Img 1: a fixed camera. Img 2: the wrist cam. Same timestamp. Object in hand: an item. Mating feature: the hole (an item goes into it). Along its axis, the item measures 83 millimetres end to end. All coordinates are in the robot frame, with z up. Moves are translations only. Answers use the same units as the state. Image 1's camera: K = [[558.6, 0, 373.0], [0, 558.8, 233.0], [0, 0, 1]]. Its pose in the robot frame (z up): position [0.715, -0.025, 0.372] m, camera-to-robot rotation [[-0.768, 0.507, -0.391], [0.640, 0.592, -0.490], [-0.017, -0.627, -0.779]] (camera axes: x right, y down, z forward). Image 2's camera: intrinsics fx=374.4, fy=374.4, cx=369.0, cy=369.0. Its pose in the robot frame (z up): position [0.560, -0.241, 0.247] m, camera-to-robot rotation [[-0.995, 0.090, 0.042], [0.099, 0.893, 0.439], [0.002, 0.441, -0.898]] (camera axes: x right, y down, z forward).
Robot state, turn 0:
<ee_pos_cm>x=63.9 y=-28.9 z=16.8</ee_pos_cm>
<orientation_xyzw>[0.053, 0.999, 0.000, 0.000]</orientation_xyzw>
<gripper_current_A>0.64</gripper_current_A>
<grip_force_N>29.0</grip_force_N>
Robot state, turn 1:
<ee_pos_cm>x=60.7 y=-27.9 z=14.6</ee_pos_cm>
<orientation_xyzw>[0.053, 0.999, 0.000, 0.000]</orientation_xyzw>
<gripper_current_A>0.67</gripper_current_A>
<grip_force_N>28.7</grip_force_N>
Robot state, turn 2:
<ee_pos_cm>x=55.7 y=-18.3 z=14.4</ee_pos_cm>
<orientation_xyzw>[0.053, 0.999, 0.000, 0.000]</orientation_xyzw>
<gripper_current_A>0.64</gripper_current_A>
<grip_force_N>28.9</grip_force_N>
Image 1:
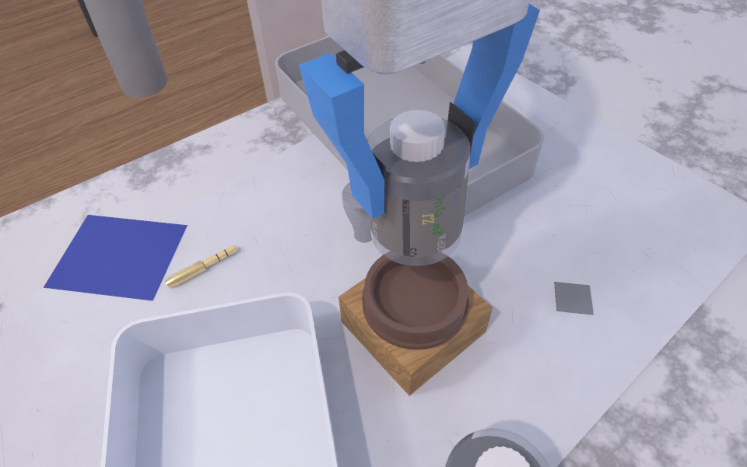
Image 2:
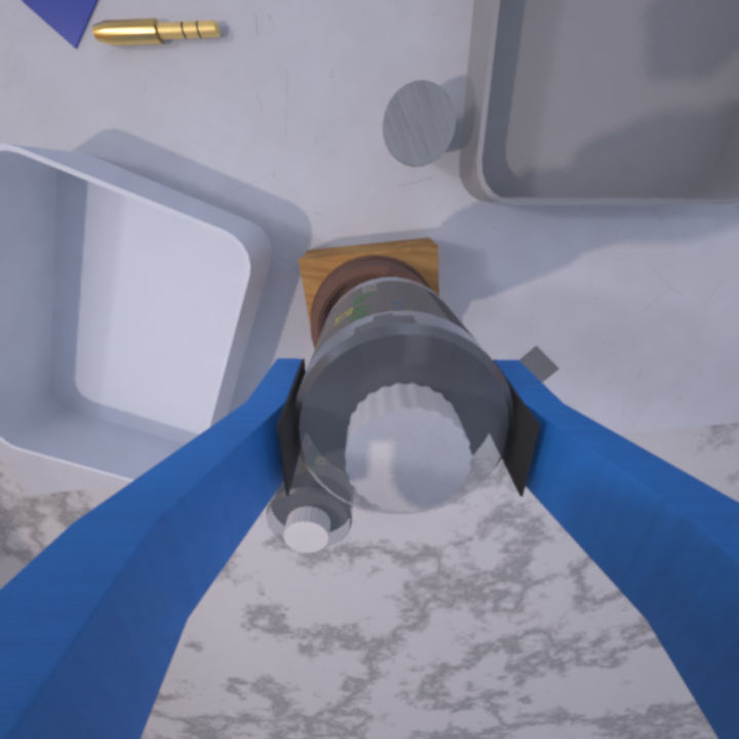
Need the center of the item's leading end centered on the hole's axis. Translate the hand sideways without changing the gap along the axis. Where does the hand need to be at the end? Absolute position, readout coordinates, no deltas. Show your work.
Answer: Now at x=55.7 y=-18.3 z=14.4
Move by x=0.7 y=1.0 z=0.0
x: 55.7 + 0.7 = 56.4
y: -18.3 + 1.0 = -17.3
z: 14.4 + 0.0 = 14.4
So: x=56.4 y=-17.3 z=14.4
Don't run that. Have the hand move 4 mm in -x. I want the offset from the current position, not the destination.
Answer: x=-0.4 y=0.0 z=0.0
